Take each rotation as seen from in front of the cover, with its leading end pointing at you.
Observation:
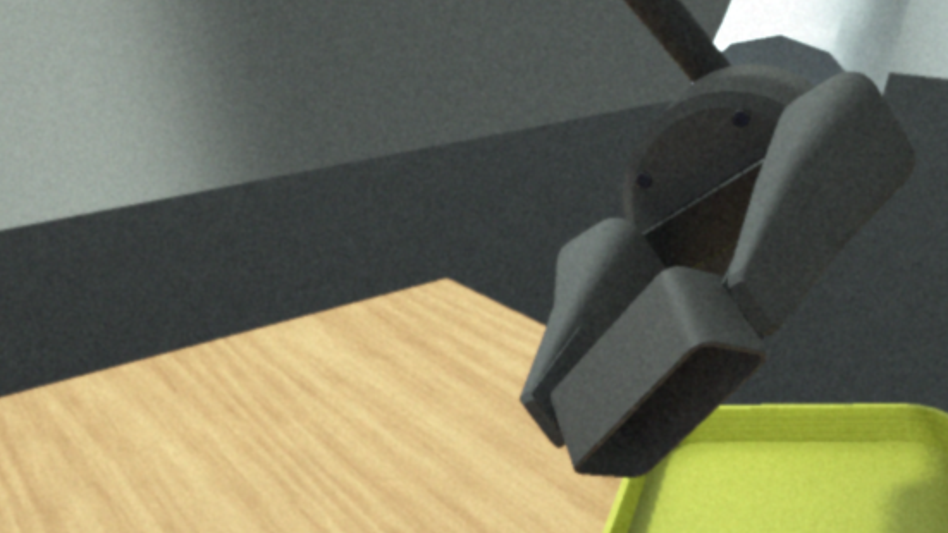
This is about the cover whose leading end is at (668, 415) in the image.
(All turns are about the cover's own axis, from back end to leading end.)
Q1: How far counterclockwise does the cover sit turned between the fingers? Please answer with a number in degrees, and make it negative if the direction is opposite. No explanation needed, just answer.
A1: +16.8
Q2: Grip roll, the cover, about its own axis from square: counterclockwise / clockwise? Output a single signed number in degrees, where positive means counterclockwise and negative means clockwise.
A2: +16.8
